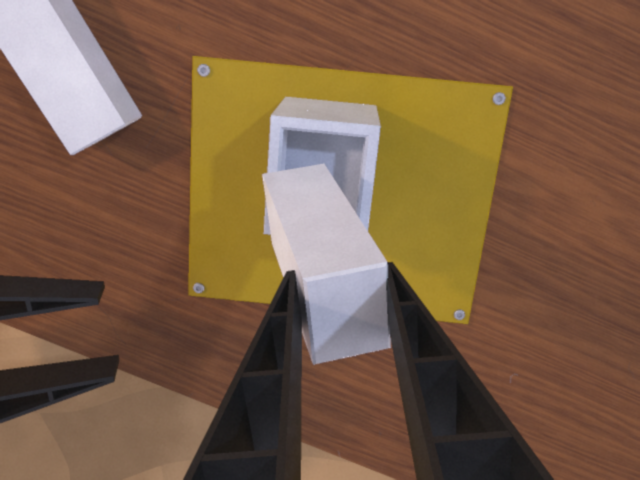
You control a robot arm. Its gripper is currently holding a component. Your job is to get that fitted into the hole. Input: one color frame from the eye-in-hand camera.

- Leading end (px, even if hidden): (297, 203)
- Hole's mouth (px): (320, 182)
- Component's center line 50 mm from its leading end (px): (328, 270)
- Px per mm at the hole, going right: 2.6
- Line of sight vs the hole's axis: 15°
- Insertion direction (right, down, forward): [0.05, -0.34, 0.94]
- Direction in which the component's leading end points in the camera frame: [-0.22, -0.46, 0.86]
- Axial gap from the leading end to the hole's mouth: 6 mm
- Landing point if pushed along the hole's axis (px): (298, 199)
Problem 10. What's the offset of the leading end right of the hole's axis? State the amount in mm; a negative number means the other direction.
-6
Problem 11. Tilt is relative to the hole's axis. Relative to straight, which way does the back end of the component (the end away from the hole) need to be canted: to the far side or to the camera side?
Camera side
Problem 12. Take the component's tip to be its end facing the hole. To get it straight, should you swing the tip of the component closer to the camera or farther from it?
farther
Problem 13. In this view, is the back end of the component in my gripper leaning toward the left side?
No
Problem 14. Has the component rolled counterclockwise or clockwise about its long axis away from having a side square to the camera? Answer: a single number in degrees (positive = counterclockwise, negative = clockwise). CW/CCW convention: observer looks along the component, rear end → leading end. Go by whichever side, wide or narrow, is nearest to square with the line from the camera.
-17
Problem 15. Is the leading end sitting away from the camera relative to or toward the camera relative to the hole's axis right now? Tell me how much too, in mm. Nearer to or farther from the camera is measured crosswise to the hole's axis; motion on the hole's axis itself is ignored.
Away, 9 mm
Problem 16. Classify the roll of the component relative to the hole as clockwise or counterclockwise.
Counterclockwise
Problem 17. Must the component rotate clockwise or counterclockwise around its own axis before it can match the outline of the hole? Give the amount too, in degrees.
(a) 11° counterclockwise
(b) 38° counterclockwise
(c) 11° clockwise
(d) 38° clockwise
c
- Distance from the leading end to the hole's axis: 11 mm
